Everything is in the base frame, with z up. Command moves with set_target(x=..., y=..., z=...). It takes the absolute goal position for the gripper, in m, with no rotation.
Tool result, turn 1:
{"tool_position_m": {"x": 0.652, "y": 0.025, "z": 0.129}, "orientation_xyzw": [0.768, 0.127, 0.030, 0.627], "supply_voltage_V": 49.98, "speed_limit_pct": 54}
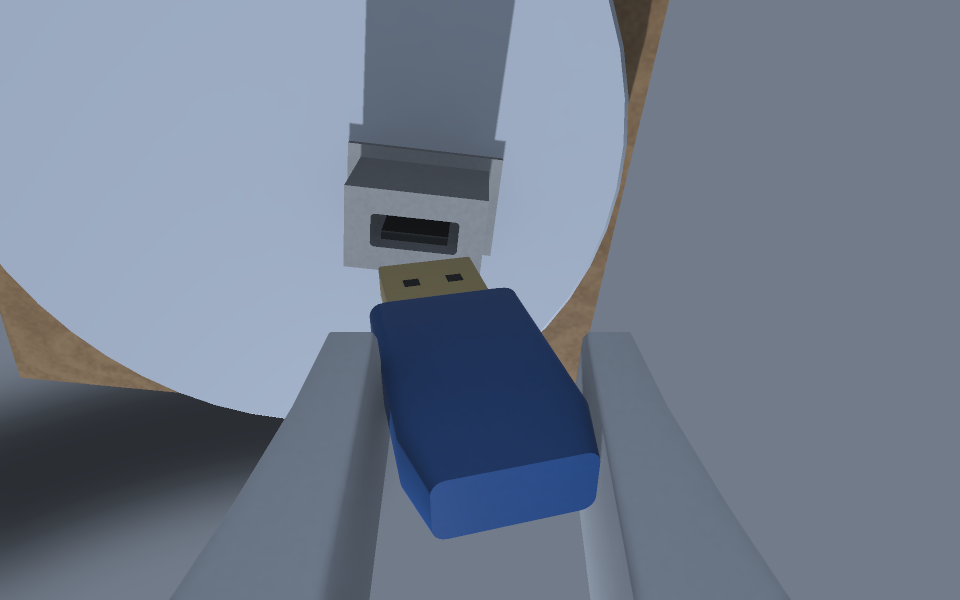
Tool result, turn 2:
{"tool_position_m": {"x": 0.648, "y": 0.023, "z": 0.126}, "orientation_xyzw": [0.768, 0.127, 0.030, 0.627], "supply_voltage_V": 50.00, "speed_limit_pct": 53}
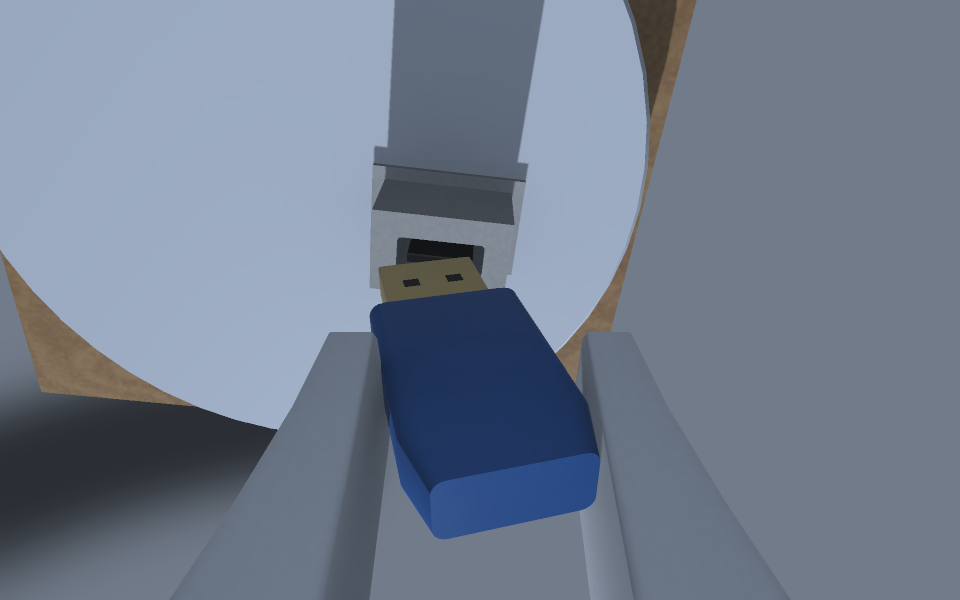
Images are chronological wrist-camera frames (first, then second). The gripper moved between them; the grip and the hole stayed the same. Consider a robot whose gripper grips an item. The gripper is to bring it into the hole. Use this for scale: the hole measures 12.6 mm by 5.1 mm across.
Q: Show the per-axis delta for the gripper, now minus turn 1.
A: {"x": -0.004, "y": -0.002, "z": -0.003}
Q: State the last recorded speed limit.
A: 53%
